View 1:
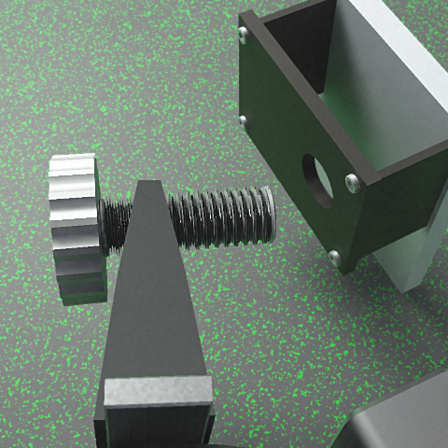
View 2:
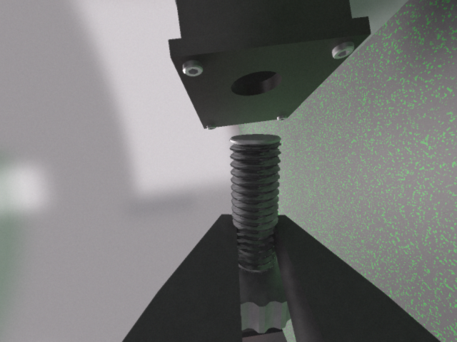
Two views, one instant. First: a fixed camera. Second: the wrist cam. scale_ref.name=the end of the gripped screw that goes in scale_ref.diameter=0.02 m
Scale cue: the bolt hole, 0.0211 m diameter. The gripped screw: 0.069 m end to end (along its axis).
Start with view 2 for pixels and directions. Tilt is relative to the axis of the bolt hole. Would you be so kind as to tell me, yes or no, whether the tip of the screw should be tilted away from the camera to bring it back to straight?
Yes
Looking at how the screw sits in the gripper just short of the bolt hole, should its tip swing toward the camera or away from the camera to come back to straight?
Its tip should swing 18° away from the camera.
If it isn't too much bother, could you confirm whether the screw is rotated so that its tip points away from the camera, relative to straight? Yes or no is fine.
No
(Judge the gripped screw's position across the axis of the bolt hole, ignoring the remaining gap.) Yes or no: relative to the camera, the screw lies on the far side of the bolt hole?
No
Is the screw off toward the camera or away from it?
toward
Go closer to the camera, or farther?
Farther.
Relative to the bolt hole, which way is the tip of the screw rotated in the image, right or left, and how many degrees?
Right, 9 degrees
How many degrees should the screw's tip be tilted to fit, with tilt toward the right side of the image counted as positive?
-9°
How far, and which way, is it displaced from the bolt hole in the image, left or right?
3 mm left
